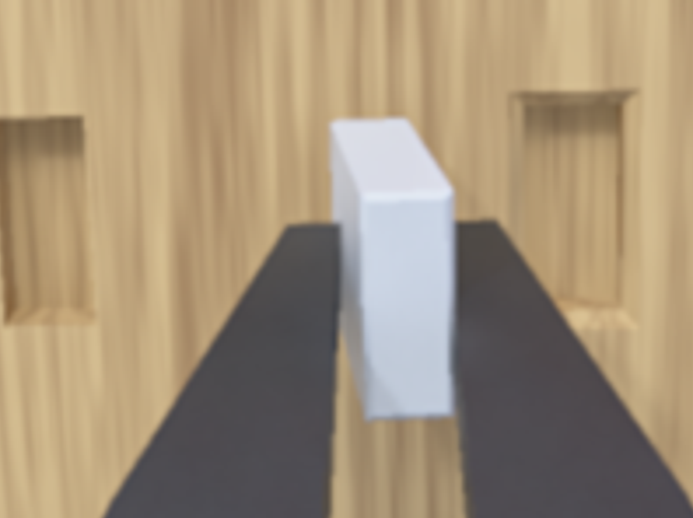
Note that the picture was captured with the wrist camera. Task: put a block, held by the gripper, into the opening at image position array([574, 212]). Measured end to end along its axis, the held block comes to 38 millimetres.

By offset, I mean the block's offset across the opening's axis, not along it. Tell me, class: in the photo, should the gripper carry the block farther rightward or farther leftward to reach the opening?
It should carry it farther rightward.
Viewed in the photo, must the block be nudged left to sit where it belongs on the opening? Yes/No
No
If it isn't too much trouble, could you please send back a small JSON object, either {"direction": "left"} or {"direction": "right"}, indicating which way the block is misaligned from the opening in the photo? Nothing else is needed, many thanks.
{"direction": "left"}
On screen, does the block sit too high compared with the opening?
Yes
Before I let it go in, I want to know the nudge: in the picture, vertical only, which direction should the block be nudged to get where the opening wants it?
Down
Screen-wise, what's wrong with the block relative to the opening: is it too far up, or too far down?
It's too far up on the screen.
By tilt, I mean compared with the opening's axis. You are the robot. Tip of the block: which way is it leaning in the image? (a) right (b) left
b
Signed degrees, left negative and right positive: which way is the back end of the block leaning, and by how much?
+6°
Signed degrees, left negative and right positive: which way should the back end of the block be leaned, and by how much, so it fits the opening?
-6°
